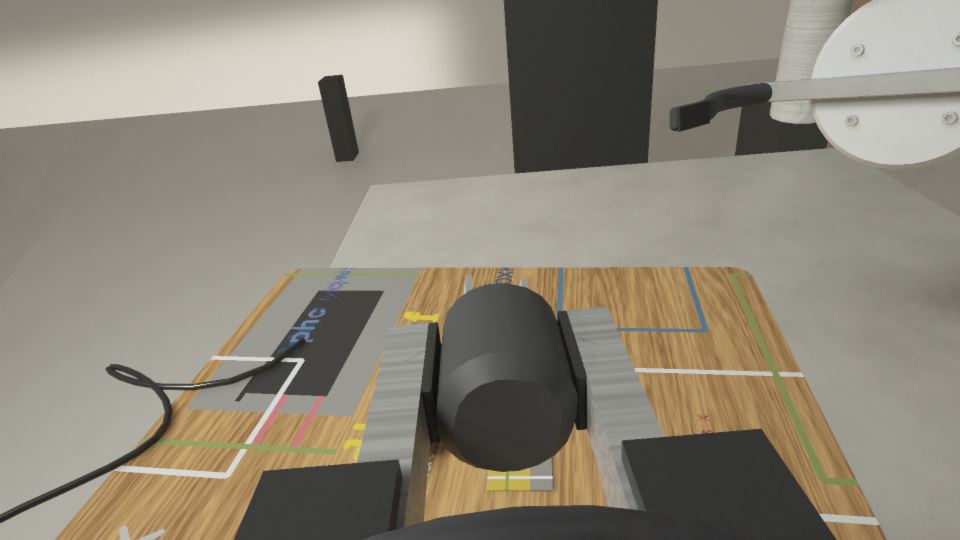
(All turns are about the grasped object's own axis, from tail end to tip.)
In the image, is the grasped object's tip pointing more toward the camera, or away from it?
Away
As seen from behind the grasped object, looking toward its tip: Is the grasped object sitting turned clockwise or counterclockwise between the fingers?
Clockwise
